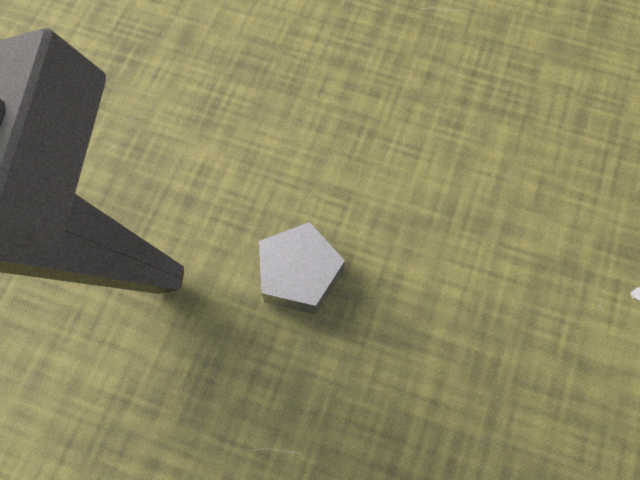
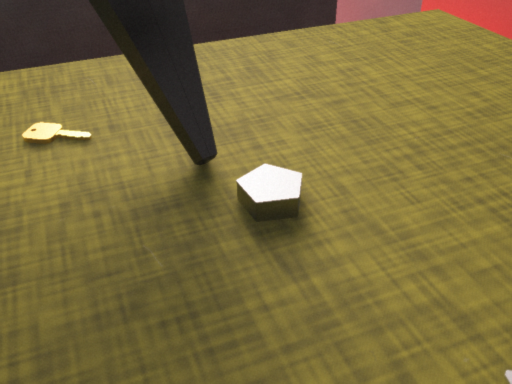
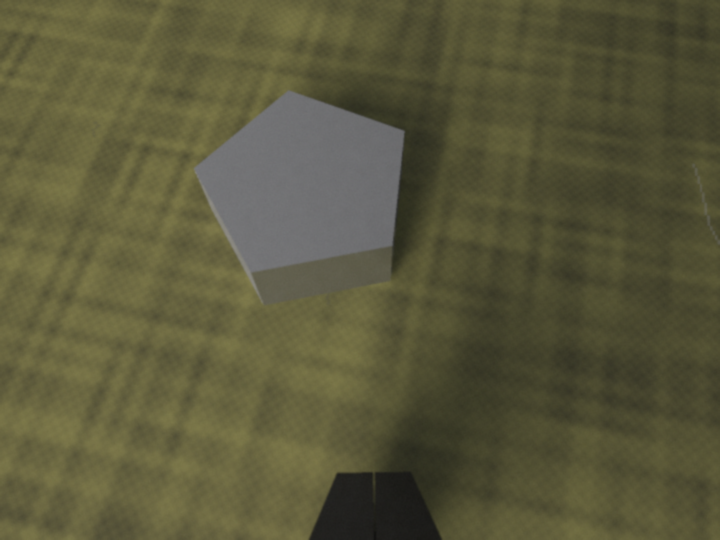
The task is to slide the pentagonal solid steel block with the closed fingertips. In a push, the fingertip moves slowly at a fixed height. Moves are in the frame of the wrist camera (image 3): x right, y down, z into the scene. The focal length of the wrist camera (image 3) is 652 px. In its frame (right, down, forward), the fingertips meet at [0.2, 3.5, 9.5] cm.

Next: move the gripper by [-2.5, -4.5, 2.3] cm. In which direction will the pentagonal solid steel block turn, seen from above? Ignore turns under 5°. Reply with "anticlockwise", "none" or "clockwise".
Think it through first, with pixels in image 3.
The push goes from [374, 509] to [234, 213].
In image 3, it goes mostly up.
The center of mass is at [309, 199]. Projected to the push's height, it's at [310, 206].
The push's line passes left of the center of mass.
Pushing up, left of the center of mass, turns it clockwise.
Answer: clockwise

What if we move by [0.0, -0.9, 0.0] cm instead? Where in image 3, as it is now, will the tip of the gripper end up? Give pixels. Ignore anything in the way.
[374, 446]
